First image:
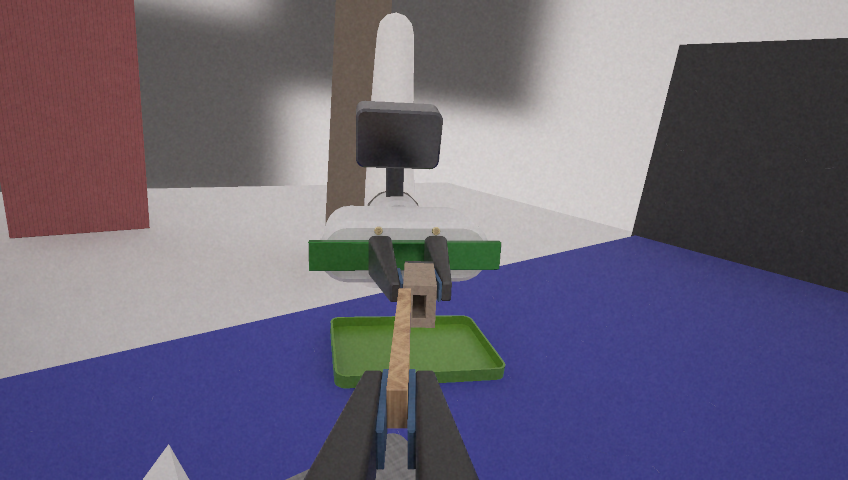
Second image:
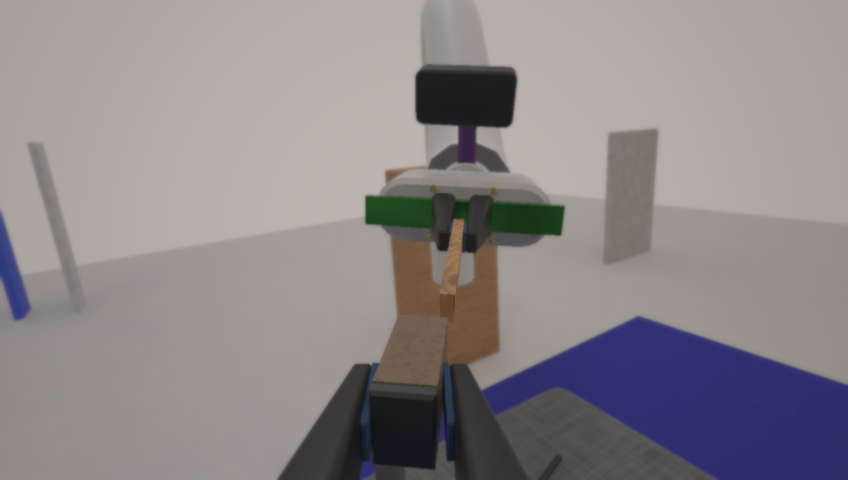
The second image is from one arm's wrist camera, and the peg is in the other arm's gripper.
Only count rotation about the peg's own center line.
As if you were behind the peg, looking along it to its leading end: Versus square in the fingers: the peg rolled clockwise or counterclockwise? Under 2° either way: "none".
none
